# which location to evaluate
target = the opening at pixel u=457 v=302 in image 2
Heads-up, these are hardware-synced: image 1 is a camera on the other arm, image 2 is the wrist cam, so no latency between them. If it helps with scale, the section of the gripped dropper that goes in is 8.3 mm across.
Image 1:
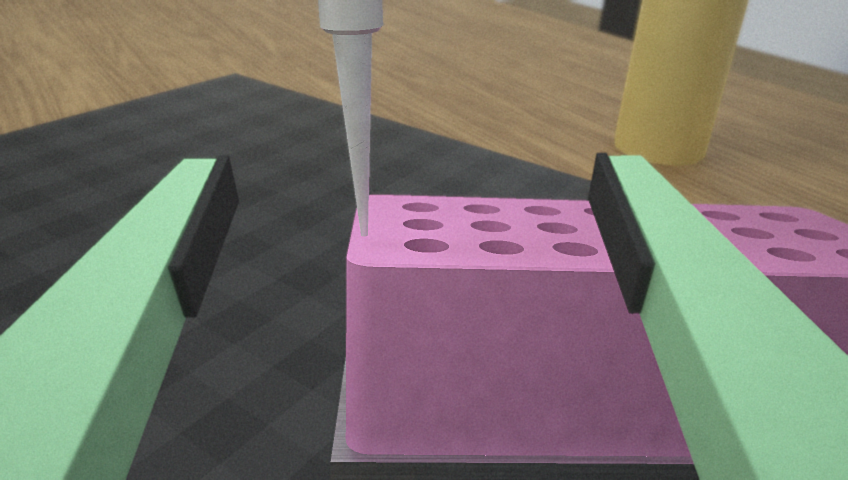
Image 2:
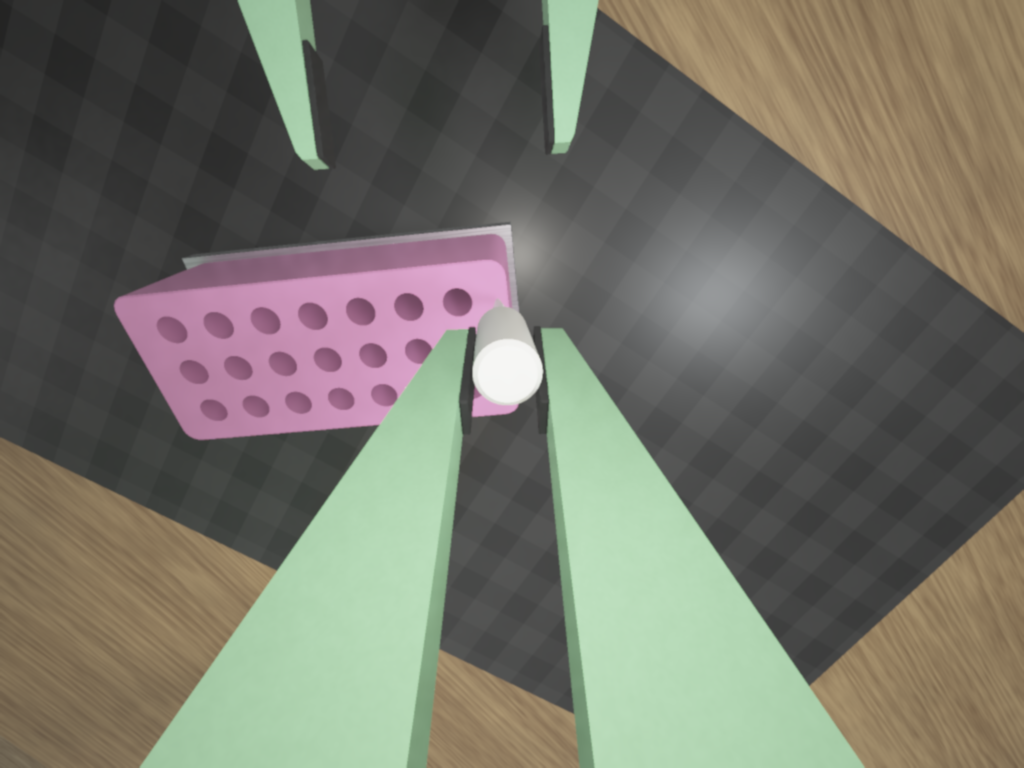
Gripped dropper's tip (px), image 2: (497,300)
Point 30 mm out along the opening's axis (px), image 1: (432,119)
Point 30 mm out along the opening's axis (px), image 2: (447,334)
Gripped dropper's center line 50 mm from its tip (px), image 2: (502,333)
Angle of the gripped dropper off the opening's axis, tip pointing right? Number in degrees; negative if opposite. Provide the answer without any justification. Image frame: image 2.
-0.6
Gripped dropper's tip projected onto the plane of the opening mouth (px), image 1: (364,243)
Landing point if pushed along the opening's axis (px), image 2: (497,298)
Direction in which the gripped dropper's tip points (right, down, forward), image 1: [0.01, 0.89, 0.45]
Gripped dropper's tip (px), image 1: (364,235)
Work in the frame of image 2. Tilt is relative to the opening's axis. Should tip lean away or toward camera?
toward
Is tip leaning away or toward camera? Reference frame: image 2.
away
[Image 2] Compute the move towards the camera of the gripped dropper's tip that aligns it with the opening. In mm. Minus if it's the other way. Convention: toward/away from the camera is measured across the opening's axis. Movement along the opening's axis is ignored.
-5
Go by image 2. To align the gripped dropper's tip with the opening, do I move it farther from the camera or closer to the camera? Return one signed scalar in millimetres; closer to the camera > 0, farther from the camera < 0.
-5
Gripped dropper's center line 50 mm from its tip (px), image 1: (351,14)
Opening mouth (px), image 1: (426,245)
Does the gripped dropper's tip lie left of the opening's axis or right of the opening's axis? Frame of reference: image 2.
Right
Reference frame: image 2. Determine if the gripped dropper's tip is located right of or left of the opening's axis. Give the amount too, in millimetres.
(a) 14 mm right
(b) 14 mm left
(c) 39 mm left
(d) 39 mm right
a
